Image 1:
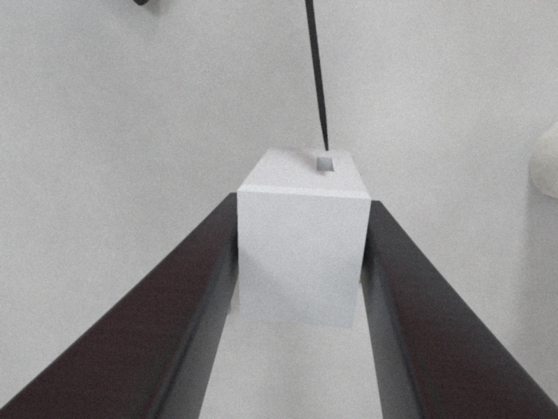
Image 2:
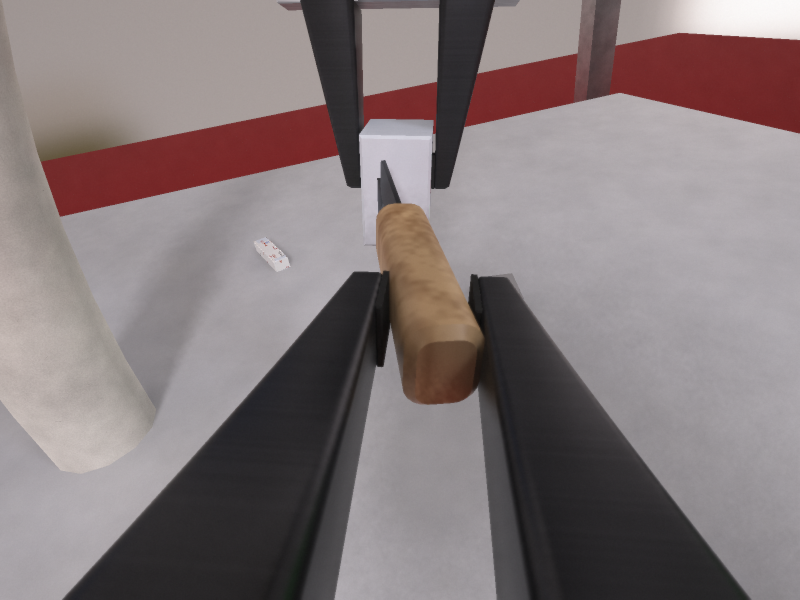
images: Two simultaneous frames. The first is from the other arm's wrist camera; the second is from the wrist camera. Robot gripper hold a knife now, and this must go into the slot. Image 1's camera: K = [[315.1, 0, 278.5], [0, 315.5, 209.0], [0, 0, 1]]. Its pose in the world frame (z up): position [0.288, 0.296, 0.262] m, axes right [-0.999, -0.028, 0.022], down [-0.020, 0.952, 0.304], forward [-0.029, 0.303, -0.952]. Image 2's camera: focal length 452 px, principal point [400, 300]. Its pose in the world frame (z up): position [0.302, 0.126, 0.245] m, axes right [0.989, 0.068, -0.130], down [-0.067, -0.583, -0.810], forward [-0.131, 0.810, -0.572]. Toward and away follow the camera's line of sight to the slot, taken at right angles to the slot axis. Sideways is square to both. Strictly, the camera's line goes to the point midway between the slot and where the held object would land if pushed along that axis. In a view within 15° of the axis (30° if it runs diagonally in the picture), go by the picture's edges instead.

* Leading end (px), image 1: [327, 147]
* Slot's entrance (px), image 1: [324, 163]
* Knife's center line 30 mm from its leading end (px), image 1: [310, 10]
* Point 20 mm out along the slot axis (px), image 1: [330, 91]
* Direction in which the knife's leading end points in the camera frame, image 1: [0.17, 0.92, 0.34]
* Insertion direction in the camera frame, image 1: [-0.03, 0.93, 0.37]
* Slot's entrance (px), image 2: [383, 198]
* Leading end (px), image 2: [381, 173]
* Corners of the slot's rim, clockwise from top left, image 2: [377, 178], [388, 178], [388, 217], [378, 217]
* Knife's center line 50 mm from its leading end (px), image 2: [396, 218]
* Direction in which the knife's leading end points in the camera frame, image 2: [-0.13, -0.52, 0.84]
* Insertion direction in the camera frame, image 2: [0.08, -0.52, 0.85]
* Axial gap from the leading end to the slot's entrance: 7.1 mm
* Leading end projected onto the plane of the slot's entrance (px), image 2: [383, 168]
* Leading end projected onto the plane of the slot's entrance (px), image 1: [324, 175]

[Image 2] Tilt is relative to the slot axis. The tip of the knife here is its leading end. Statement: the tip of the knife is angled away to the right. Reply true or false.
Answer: false

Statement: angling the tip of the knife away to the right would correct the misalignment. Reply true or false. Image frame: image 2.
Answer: true

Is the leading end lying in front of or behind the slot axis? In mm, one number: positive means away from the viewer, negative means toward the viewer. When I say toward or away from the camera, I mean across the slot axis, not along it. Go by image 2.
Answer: -12.3

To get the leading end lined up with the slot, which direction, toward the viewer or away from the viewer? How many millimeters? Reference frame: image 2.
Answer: Away, 12.3 mm
